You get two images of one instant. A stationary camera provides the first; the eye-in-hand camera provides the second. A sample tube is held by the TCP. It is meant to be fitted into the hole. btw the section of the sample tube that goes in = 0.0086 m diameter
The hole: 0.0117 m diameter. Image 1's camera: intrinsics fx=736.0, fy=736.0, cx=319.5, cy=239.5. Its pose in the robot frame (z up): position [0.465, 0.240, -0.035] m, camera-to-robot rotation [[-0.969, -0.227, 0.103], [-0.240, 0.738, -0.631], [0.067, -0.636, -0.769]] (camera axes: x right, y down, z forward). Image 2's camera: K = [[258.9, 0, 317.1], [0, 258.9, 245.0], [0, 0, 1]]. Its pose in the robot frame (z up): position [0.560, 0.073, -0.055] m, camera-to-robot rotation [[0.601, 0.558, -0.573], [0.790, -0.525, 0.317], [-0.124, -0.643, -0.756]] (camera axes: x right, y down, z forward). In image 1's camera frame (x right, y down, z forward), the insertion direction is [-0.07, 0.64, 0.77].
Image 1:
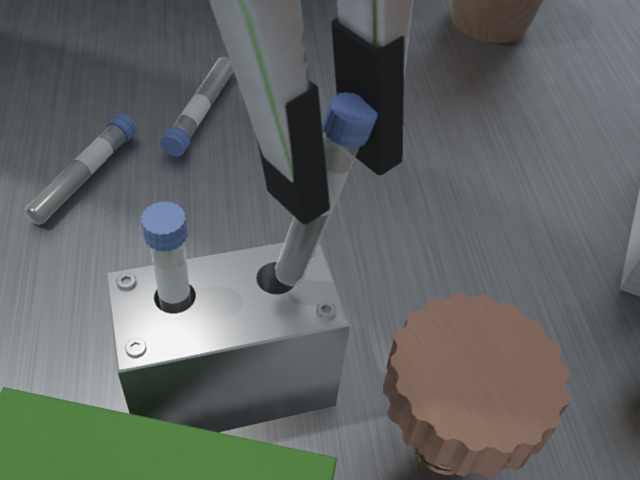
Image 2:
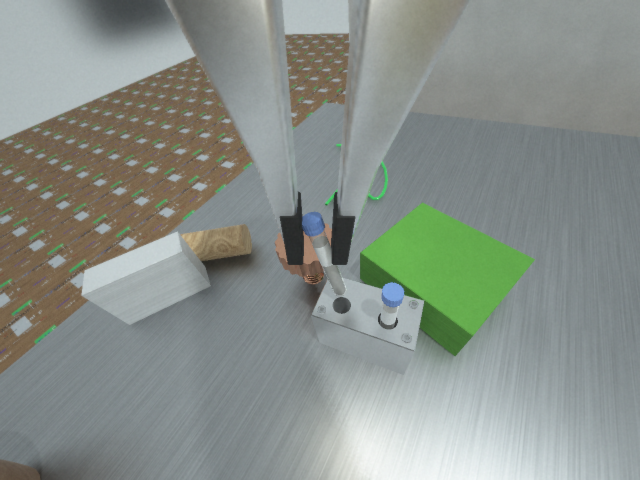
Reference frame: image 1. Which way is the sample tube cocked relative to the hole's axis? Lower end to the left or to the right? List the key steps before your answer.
Lower end at [289, 274]
50 mm back along its center line: [340, 142]
If it were straight, that would be at [296, 140]
The difference has a component of 44.4 px to the right
At about 4.42 px/mm, that's 44.4 / 4.42 = 10.0 mm
Its upper end leans asin(10.0 / 50) = 12° that way, so its lower end points to the left
So: left

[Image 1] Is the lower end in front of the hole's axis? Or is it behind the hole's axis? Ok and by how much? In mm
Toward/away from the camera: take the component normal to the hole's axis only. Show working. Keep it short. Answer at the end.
Image 1: lower end at [289, 274], hole at [276, 277]
Image 2: lower end at [340, 291], hole at [341, 305]
Let g be the gap along the axis, d the offset away from image 1's camera, and s the offset to the right in image 1
s ≈ 3.5 mm
In image 1 it looks 1.1 mm out along the axis: 0.6 g + 0.8 d - 0.01 s = 1.1
In image 2 it looks 8.4 mm out along the axis: 0.46 g - 0.66 d + 0.59 s = 8.4
Solving: g = 7.6 mm, d = -4.3 mm
So: in front, 4.3 mm

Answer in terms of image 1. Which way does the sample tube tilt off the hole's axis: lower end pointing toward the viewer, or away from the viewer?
toward
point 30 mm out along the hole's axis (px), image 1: [279, 208]
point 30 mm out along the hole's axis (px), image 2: [338, 279]
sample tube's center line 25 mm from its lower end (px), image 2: [329, 265]
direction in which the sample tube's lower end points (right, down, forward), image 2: [0.30, 0.69, 0.66]
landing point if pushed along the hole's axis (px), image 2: [341, 297]
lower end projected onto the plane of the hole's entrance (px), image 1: [288, 290]

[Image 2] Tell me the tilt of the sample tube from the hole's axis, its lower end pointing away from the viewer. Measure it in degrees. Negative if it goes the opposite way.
-6

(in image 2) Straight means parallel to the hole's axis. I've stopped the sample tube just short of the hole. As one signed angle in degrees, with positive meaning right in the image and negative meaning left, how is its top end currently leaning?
-10°

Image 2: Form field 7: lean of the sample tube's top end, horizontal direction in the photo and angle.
Left, 10°
